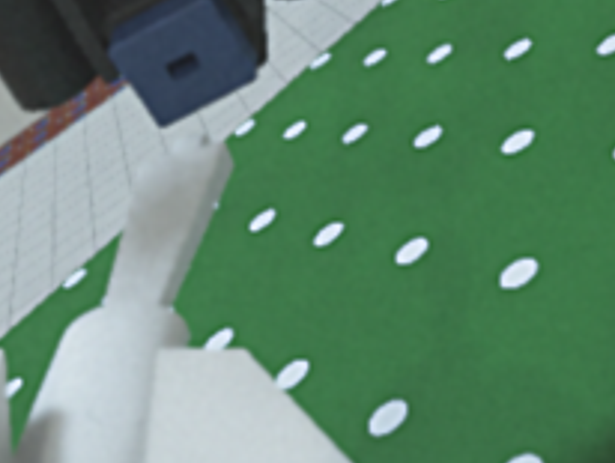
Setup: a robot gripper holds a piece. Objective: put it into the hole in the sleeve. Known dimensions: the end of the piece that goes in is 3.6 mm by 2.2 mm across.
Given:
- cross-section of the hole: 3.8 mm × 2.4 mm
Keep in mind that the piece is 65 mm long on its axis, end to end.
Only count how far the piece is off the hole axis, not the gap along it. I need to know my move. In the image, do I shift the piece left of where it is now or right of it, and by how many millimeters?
Left of it, 2 mm
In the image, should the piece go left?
Yes
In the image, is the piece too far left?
No
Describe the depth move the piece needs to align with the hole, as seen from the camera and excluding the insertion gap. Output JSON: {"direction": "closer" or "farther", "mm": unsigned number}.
{"direction": "closer", "mm": 2}
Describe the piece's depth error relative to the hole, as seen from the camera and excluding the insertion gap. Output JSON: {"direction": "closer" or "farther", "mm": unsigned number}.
{"direction": "farther", "mm": 2}
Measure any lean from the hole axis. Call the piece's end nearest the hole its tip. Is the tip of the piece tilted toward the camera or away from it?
away
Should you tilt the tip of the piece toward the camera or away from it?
toward
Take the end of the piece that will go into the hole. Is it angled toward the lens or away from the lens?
Away from the lens
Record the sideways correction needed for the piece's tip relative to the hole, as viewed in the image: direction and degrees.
Left, 8°
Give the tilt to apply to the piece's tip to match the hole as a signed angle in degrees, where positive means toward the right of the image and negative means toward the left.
-8°
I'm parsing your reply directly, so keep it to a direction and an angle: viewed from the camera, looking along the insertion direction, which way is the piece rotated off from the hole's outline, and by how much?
clockwise 10°
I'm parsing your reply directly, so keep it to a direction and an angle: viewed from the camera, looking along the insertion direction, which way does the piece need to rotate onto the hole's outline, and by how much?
counterclockwise 10°
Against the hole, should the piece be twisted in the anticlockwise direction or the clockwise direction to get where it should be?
anticlockwise
